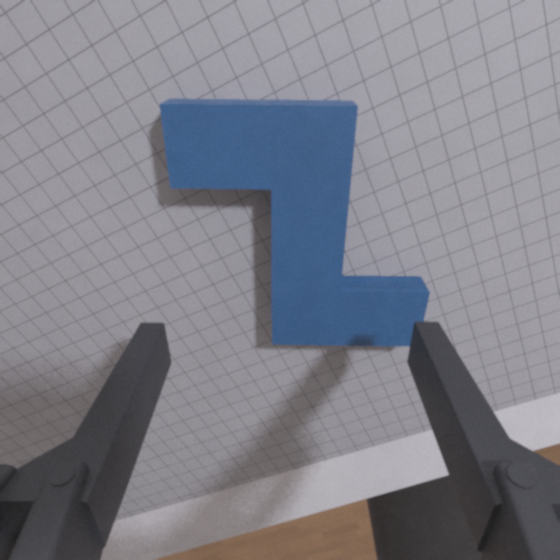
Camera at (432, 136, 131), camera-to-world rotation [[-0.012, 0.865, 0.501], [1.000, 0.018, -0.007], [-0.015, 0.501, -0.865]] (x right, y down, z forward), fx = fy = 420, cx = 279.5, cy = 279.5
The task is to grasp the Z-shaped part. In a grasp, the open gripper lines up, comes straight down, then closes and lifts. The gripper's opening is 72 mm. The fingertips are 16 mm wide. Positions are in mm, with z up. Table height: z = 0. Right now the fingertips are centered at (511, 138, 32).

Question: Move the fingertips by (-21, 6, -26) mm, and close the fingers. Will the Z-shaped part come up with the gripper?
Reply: Yes

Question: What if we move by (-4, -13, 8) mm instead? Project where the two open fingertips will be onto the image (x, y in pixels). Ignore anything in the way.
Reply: (113, 350) and (373, 350)

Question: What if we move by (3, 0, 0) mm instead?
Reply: (169, 351) and (408, 351)
